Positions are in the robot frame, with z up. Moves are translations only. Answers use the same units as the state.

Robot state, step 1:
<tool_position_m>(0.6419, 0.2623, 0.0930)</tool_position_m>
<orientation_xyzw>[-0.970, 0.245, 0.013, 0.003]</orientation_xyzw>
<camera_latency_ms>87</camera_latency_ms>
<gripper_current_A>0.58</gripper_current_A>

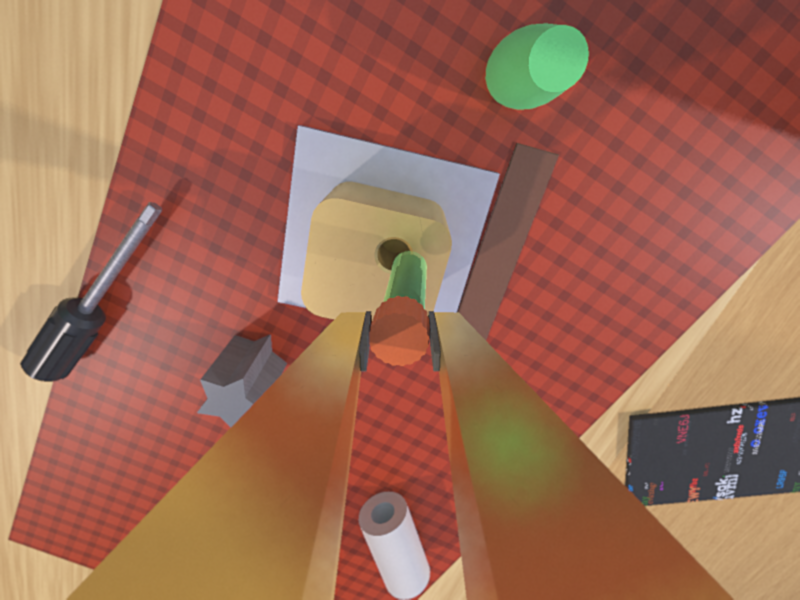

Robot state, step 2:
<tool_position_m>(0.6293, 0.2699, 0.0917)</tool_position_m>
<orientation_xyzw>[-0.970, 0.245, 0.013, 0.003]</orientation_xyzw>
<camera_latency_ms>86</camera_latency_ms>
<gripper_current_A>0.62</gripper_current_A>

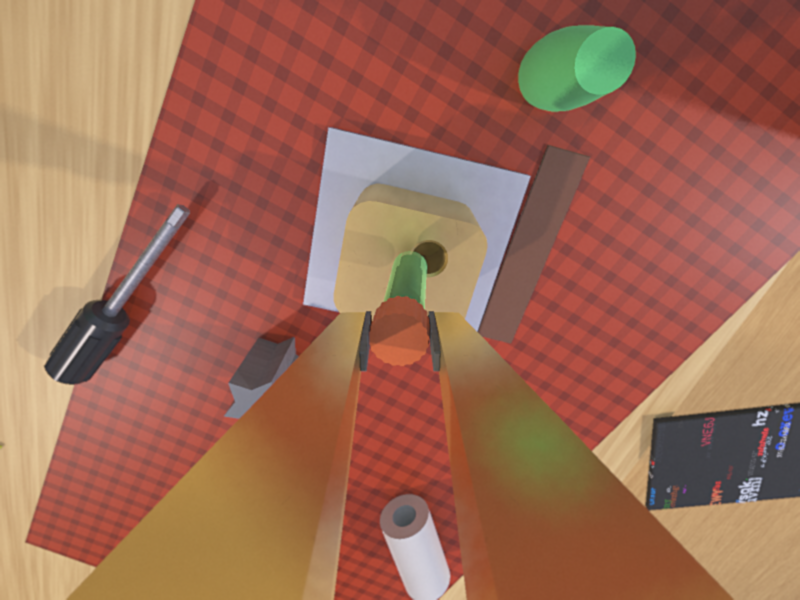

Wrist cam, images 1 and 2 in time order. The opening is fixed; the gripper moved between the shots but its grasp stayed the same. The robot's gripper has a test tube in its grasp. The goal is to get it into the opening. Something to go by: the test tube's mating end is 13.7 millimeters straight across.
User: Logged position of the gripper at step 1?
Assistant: (0.6419, 0.2623, 0.0930)
